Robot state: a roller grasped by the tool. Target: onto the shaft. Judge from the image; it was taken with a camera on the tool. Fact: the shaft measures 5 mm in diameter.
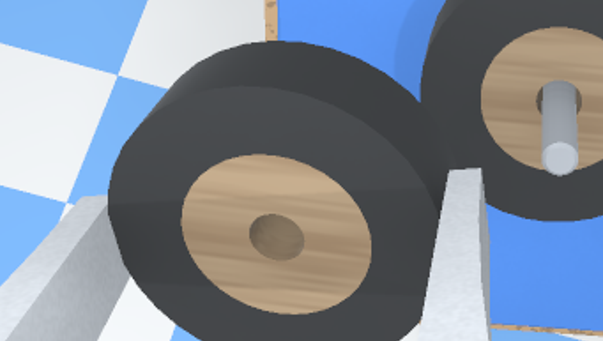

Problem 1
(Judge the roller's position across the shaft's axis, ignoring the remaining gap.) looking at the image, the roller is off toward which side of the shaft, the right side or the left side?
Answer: the left side

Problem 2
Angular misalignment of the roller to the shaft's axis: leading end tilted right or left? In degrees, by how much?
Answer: Right, 5.1°

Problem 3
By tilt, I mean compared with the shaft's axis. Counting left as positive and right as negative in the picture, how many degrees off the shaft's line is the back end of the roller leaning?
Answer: 5.1°

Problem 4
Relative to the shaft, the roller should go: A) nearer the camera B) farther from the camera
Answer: A

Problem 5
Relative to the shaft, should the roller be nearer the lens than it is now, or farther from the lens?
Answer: Nearer

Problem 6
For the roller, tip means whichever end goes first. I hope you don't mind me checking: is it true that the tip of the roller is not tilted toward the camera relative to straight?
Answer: No

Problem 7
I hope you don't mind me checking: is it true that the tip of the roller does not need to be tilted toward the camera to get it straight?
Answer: Yes
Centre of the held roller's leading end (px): [306, 181]
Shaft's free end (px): [560, 160]
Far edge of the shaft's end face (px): [557, 173]
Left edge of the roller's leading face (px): [150, 145]
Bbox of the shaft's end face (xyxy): [545, 147, 574, 173]
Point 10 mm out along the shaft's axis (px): [560, 195]
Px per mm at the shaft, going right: 7.4
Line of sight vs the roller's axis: 34.9°
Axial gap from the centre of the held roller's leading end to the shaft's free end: 2.6 mm
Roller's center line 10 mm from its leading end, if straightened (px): [292, 218]
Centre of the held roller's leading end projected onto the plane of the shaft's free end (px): [310, 173]
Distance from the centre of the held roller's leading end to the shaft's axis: 33.2 mm
